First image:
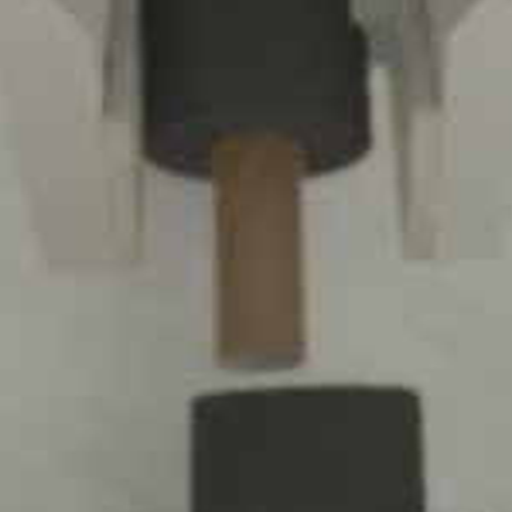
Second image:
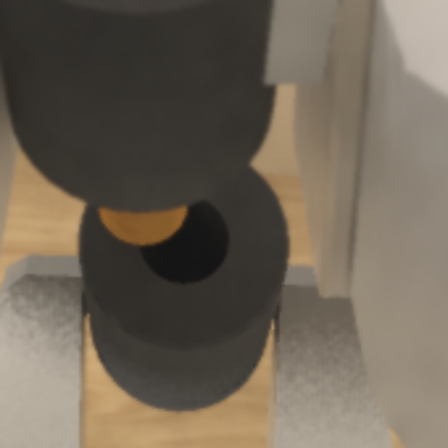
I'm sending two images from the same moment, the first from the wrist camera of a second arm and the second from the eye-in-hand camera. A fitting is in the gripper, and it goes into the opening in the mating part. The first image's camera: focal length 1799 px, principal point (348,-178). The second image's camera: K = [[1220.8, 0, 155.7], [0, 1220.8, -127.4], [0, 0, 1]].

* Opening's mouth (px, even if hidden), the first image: (305,394)
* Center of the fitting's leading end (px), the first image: (260,363)
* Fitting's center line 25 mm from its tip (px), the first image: (256,60)
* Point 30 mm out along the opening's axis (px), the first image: (296,12)
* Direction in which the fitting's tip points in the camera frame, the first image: [0.04, 0.87, -0.48]
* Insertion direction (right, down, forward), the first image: [0.03, 0.93, -0.37]
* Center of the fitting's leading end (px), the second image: (143,204)
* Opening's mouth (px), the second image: (183,238)
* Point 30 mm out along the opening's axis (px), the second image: (192,77)
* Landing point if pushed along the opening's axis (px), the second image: (143,215)
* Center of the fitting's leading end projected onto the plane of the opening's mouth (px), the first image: (261,397)
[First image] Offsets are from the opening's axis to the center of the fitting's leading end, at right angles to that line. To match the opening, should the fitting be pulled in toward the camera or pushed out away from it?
Pulled in
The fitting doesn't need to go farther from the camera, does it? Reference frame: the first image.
No, it doesn't.
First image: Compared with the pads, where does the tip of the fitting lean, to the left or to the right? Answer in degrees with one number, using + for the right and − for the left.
0
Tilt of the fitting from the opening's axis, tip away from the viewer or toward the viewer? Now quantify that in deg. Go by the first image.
Toward, 7°
